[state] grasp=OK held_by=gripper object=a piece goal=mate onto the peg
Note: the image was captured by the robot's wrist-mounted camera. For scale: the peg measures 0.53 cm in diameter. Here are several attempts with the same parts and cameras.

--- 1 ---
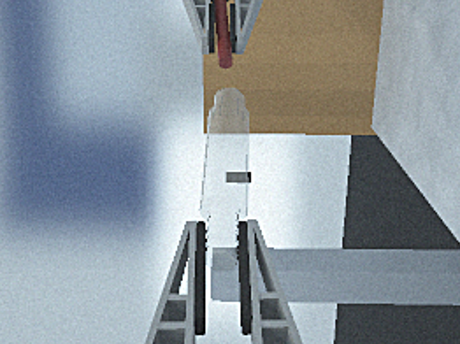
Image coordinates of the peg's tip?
(225, 62)
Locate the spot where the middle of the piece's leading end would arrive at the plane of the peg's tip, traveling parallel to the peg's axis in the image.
(225, 56)

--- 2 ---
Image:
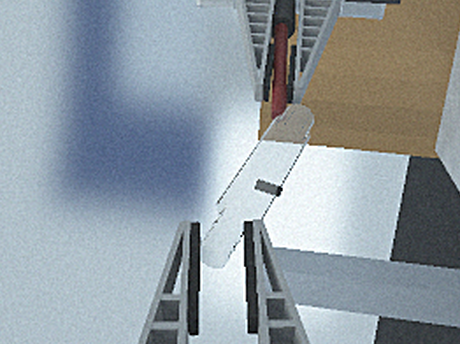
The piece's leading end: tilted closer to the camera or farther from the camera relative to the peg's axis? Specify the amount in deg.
farther, 6°
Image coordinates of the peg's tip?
(279, 115)
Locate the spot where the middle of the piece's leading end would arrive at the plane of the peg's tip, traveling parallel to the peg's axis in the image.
(299, 110)

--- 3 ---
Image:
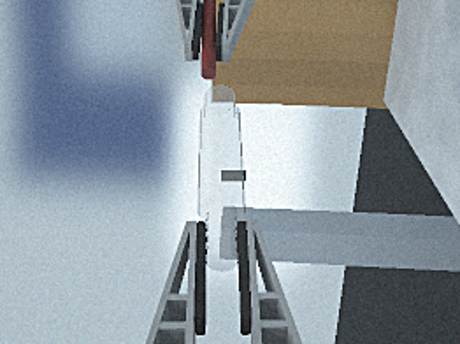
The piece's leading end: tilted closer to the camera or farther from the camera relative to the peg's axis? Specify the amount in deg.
farther, 4°
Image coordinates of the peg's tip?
(208, 73)
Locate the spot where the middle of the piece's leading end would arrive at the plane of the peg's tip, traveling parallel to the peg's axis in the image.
(219, 73)

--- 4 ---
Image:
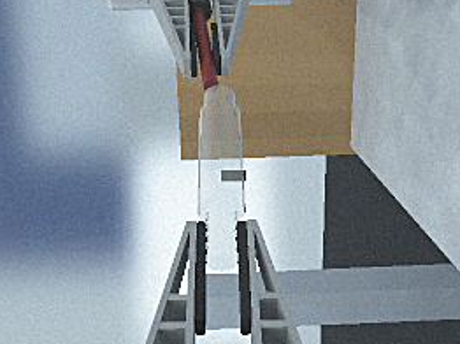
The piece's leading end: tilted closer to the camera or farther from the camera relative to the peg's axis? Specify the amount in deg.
closer, 3°
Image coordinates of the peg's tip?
(210, 85)
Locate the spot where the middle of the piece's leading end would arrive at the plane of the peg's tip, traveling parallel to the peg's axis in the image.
(217, 85)

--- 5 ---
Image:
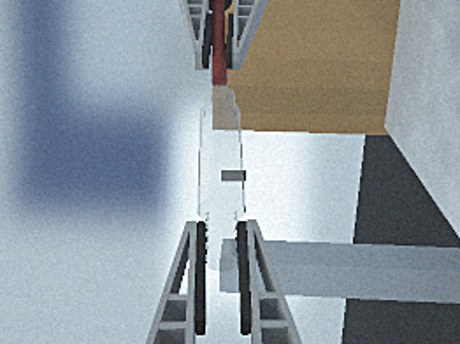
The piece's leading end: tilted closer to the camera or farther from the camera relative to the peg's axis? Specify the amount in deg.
0°
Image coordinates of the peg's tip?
(219, 81)
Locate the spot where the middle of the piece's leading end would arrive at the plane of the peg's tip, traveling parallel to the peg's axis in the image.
(219, 81)

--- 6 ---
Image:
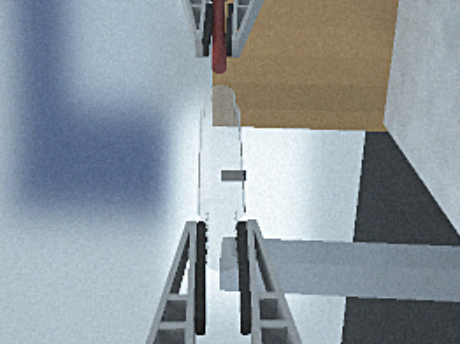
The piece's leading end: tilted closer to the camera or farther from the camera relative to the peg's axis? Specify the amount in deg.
0°
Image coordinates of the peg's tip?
(219, 67)
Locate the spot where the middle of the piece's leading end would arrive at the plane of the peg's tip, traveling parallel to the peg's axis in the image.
(219, 67)

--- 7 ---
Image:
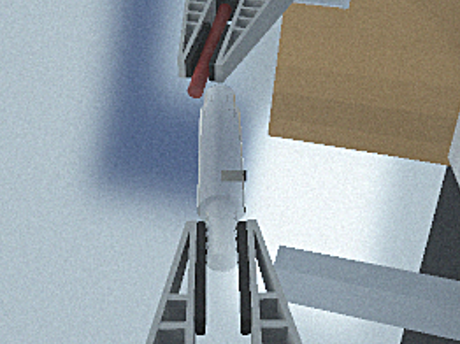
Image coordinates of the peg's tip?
(195, 92)
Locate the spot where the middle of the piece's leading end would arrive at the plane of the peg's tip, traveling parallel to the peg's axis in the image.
(220, 94)
